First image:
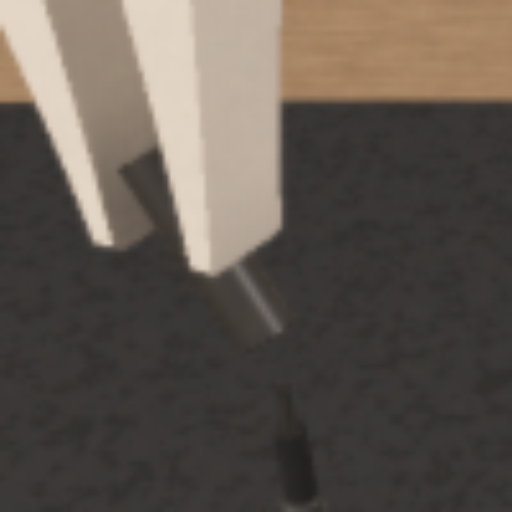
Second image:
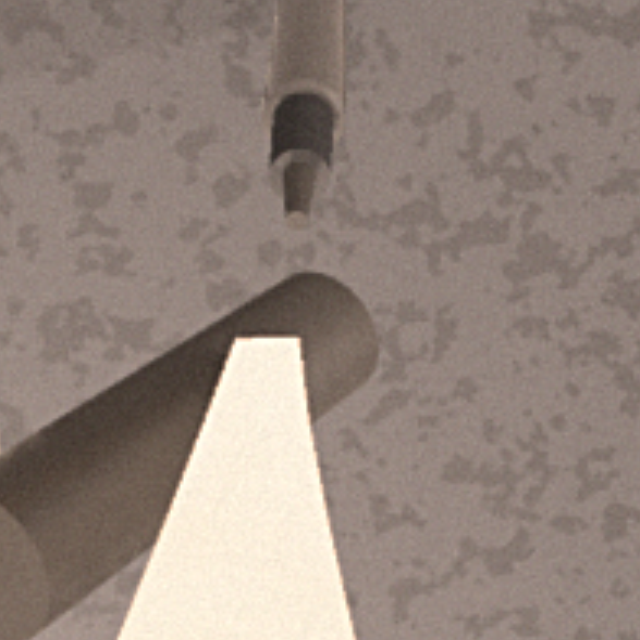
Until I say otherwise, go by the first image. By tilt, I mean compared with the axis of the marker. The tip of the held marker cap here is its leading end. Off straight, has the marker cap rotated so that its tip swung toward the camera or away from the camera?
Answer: Toward the camera
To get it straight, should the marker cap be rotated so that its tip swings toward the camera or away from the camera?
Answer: Away from the camera
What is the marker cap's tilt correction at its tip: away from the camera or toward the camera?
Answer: The tip needs 27° away from the camera.
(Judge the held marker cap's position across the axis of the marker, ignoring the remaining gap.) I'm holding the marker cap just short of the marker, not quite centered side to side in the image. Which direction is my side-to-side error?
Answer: Leftward.
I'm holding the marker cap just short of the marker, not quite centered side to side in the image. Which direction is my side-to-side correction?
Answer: Rightward.
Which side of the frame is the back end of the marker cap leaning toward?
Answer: Left
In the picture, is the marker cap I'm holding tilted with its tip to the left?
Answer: No
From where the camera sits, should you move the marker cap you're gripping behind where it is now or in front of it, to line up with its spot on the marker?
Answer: Behind
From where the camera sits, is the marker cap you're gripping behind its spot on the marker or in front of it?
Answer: In front
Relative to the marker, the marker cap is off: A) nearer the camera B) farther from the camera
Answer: A
